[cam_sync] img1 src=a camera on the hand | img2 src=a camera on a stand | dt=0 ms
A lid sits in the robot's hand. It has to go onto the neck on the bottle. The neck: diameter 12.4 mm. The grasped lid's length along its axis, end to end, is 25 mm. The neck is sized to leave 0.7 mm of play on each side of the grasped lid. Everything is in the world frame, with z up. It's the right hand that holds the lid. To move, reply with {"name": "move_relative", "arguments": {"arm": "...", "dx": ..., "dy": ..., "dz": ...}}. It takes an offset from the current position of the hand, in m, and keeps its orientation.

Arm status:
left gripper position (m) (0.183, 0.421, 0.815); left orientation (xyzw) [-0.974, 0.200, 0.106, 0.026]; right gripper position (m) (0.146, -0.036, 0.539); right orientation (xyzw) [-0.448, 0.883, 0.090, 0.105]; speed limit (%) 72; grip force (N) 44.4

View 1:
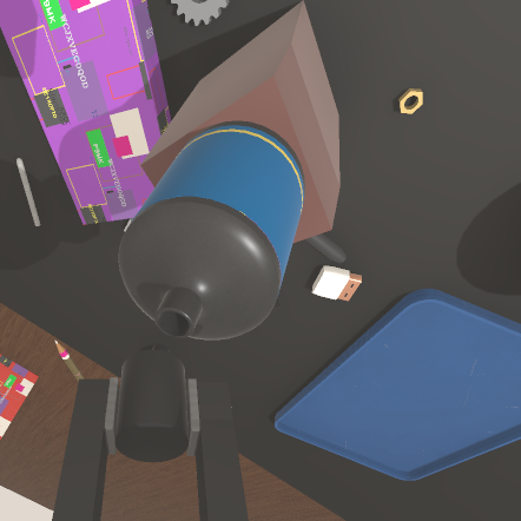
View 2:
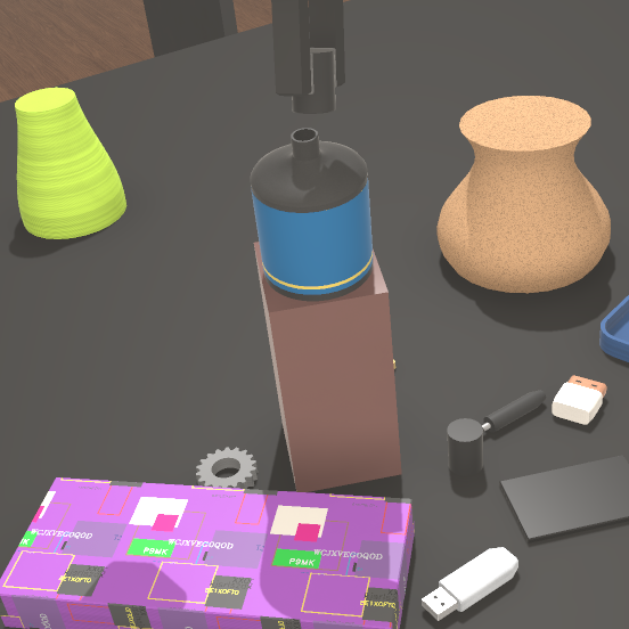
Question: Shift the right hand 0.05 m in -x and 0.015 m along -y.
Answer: {"name": "move_relative", "arguments": {"arm": "right", "dx": -0.050, "dy": -0.015, "dz": 0.000}}
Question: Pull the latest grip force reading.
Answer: 44.4 N
